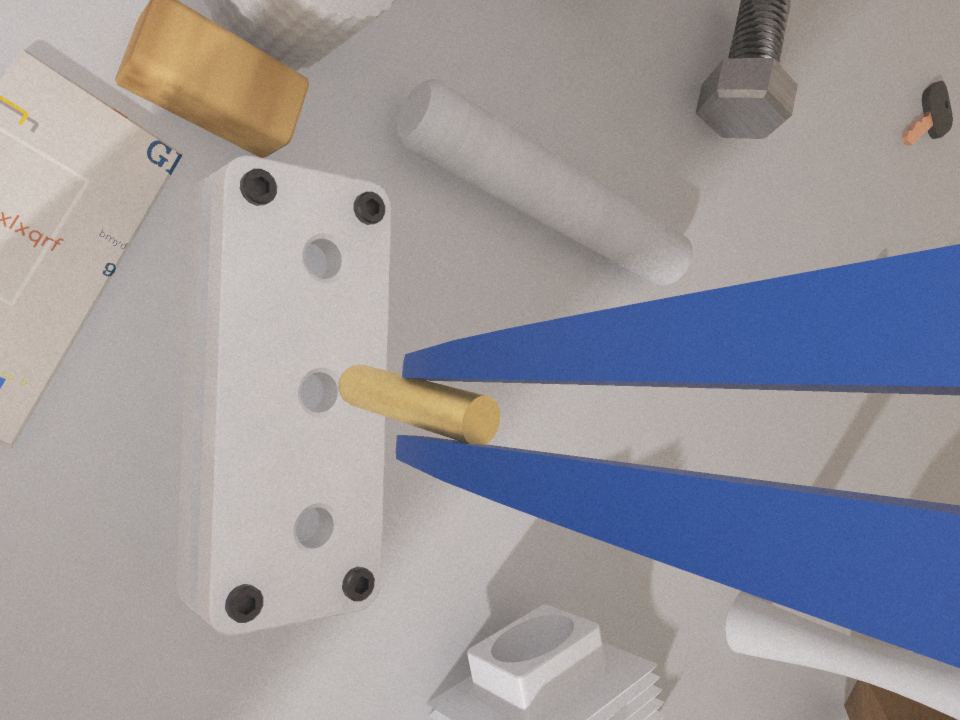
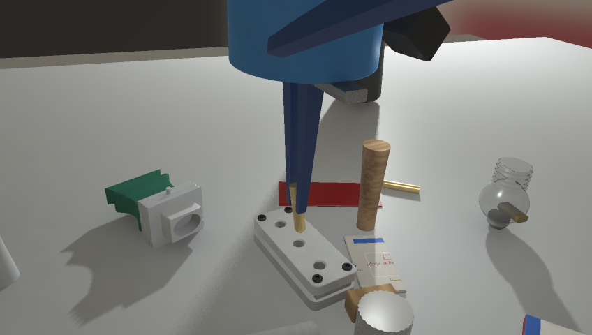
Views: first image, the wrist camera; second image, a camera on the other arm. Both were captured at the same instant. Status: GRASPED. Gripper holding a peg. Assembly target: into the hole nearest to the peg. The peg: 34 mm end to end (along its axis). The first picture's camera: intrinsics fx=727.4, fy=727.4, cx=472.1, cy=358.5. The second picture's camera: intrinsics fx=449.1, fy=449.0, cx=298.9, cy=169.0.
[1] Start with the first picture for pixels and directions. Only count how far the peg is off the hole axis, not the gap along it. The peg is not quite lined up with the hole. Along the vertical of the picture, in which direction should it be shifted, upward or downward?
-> Downward

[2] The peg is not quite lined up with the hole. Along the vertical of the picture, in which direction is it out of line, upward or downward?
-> Upward

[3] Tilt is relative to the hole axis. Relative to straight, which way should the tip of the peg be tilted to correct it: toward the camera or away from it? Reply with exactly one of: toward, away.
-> away

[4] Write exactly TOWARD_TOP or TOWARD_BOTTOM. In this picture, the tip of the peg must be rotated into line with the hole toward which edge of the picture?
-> TOWARD_BOTTOM

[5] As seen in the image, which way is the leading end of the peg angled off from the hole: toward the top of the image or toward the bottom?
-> top

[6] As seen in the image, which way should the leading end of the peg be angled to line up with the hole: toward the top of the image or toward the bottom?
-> bottom
